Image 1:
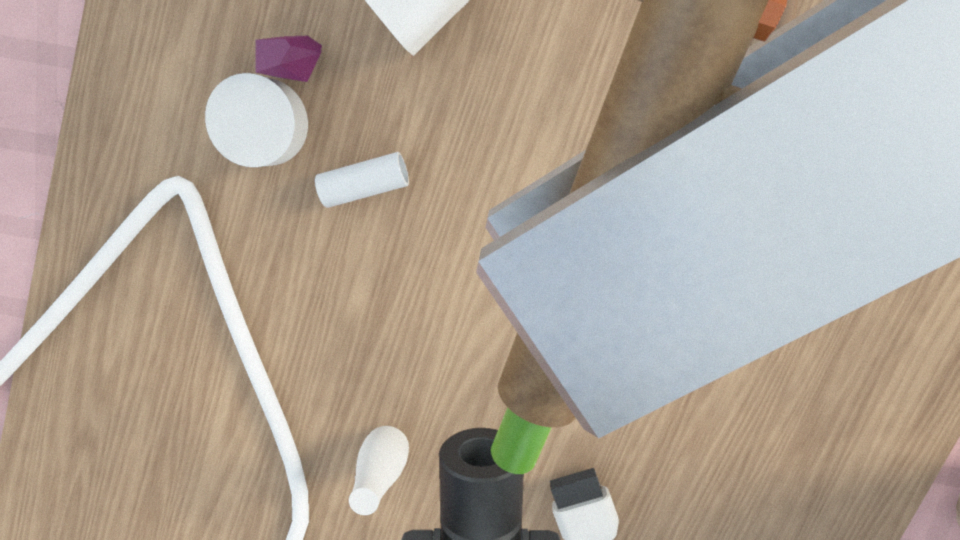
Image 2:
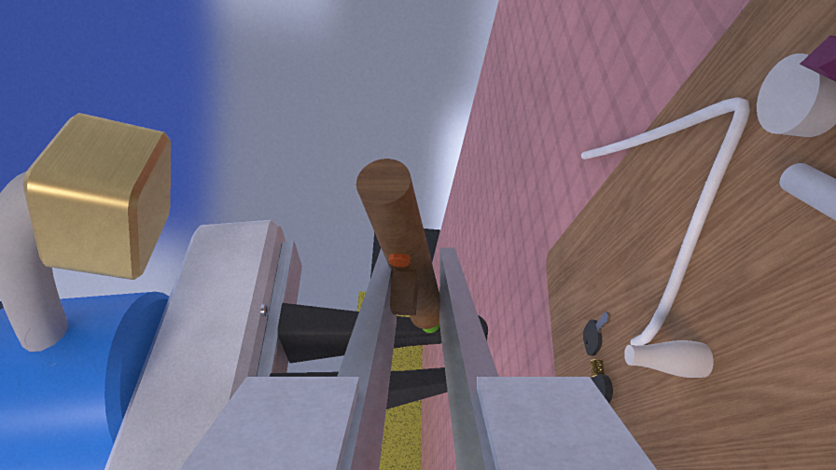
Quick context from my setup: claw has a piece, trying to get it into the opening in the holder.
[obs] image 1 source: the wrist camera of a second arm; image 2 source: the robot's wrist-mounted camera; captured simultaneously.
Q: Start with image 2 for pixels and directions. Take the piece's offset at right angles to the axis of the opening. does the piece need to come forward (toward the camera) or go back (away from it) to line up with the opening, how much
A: back, 5.8 mm

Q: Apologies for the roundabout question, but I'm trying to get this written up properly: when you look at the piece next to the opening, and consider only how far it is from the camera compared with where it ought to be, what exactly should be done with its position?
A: Move it farther from the camera

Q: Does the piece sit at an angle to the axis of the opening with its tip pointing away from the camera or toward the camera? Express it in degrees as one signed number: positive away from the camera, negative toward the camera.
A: 17

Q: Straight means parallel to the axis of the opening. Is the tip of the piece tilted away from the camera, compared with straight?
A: Yes

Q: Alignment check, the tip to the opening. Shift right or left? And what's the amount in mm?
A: right, 13.1 mm

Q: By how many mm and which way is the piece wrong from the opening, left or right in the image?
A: 13.1 mm left

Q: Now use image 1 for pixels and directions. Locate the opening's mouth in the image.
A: (481, 451)

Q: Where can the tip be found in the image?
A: (512, 456)

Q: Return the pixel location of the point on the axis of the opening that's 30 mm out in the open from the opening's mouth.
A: (482, 280)

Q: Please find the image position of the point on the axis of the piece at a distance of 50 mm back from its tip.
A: (662, 100)

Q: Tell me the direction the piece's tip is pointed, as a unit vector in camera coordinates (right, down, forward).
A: [-0.28, 0.85, 0.45]

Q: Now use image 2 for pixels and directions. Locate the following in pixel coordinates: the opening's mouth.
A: (468, 327)

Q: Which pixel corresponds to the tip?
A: (430, 324)

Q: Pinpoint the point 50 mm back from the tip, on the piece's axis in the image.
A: (408, 257)

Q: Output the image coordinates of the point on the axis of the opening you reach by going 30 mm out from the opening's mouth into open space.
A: (471, 271)

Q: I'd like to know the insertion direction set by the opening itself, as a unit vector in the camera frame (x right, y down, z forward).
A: [0.03, 0.72, 0.70]

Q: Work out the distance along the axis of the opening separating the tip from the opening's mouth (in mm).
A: 9.5 mm

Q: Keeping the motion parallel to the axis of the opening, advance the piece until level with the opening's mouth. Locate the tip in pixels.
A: (430, 340)

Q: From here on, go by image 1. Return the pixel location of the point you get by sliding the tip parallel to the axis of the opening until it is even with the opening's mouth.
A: (511, 512)
